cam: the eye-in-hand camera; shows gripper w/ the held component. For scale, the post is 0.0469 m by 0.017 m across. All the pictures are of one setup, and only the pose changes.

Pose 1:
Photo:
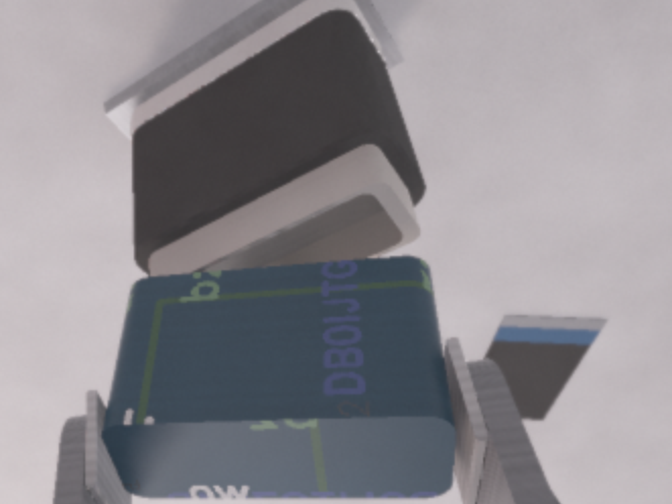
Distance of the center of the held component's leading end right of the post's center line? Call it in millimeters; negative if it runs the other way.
-1.5
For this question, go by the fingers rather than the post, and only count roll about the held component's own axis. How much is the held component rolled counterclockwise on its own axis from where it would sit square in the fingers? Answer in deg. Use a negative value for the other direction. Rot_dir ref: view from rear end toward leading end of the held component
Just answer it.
0
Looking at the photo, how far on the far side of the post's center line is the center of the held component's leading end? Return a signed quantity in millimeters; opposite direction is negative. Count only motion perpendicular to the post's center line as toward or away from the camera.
+1.9
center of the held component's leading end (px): (276, 307)
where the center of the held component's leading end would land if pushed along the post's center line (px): (271, 274)
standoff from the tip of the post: 7.7 mm

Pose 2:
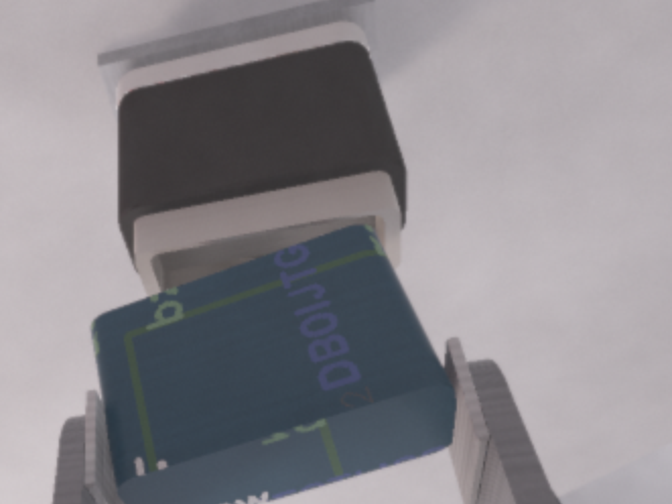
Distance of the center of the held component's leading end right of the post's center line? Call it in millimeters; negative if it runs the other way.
-6.3
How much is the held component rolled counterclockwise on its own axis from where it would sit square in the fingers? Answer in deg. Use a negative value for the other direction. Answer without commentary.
+5
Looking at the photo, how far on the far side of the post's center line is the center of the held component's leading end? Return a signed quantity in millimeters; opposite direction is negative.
-2.0
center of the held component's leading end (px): (236, 304)
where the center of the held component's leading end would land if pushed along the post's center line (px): (231, 260)
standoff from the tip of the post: 10.4 mm
